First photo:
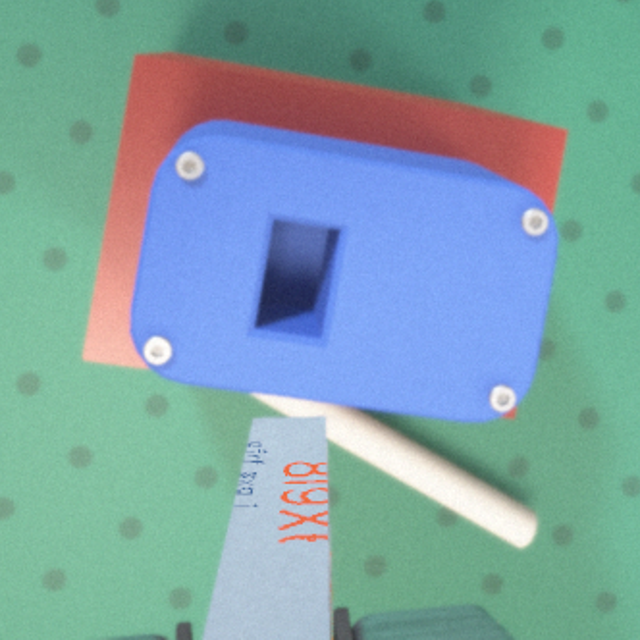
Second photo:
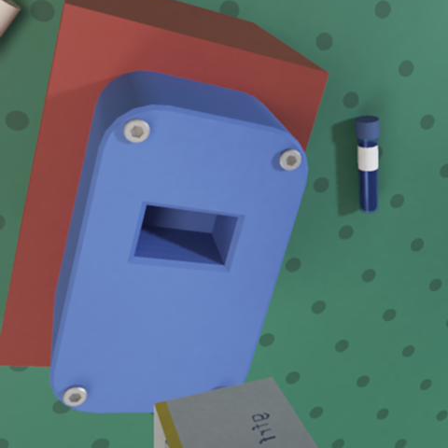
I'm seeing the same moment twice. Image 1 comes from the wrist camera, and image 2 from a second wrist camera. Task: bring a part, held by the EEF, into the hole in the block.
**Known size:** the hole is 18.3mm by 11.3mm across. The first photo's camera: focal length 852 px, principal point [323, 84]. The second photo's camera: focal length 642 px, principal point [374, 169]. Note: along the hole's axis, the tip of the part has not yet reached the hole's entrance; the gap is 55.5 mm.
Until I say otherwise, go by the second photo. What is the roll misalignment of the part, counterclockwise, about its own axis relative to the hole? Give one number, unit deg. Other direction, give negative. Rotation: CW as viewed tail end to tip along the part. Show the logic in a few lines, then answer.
Across its tip, its midline runs from [160, 423] to [262, 399]
Matched to the hole, that would run from [161, 414] to [260, 408]
So it's rolled about 12° counterclockwise
=> +12
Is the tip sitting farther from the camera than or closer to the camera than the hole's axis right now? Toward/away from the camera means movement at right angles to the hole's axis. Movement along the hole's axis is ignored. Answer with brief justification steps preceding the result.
The second photo: tip at [213, 411], hole at [187, 238]
The first photo: tip at [292, 487], hole at [298, 281]
Let g be the gap along the axis, d the offset away from the second photo's camera, and s the offset to the right in the second photo
s ≈ -3.6 mm
In the second photo it looks 20.9 mm out along the axis: 0.46 g + 0.89 d + 0.03 s = 20.9
In the first photo it looks -5.1 mm across the axis (right is positive): 1.0 d - 0.07 s = -5.1
Solving: g = 56.0 mm, d = -5.4 mm
=> Closer
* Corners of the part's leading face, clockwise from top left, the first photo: [263, 423], [317, 421], [322, 551], [267, 553]
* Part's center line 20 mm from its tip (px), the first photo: [283, 602]
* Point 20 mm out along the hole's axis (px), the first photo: [307, 320]
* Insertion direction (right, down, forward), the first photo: [-0.09, -0.04, 0.99]
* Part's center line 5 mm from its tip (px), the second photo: [224, 436]
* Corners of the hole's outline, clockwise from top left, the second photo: [146, 206], [239, 219], [225, 267], [134, 258]
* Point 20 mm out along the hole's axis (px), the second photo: [204, 289]
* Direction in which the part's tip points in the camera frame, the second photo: [-0.48, -0.26, 0.84]
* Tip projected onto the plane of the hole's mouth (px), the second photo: [162, 220]
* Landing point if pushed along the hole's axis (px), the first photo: [272, 312]
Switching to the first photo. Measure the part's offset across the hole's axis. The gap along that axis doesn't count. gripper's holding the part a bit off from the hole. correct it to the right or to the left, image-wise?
to the right
